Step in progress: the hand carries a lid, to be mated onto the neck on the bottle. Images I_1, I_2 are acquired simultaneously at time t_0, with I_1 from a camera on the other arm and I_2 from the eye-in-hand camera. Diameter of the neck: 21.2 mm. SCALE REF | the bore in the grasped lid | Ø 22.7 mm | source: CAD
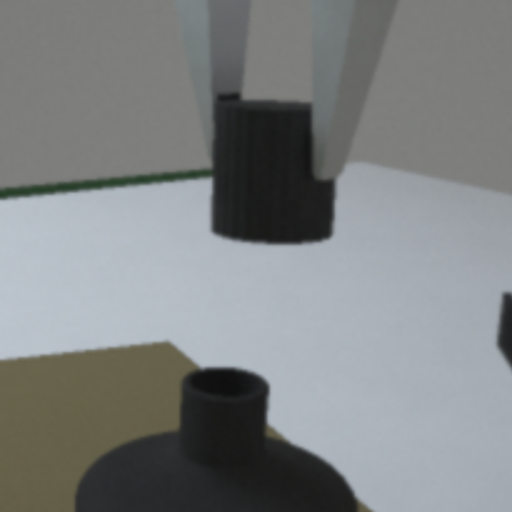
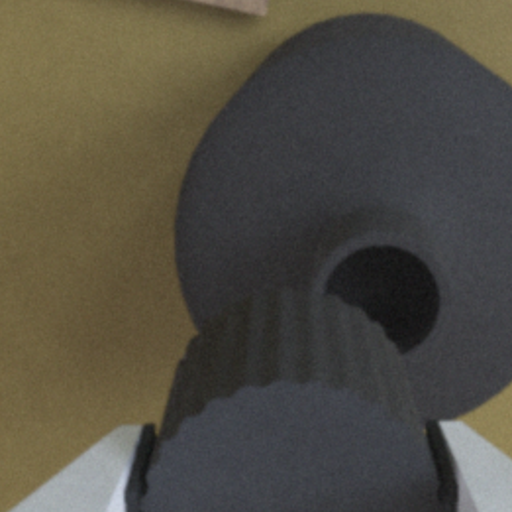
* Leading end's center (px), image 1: [272, 231]
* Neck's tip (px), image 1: [225, 382]
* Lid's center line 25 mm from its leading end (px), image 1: [276, 115]
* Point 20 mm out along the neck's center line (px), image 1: [231, 302]
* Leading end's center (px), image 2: [291, 403]
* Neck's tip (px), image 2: [381, 303]
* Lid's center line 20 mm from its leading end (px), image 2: [292, 484]
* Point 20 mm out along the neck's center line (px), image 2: [386, 348]
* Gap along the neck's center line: 39.5 mm
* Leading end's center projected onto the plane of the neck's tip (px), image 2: [304, 300]
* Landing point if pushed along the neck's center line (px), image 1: [258, 397]

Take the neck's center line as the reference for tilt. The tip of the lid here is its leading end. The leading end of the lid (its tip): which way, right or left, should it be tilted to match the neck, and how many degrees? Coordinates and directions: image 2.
Right, 3°

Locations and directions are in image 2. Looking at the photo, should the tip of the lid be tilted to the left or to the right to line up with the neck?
To the right.

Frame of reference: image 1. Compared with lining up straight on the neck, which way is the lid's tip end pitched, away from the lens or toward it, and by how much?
Toward the lens, 2°

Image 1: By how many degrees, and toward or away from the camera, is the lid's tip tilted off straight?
2 degrees, toward the camera.

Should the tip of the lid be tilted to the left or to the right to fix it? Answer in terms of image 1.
The tip should be tilted to the left.
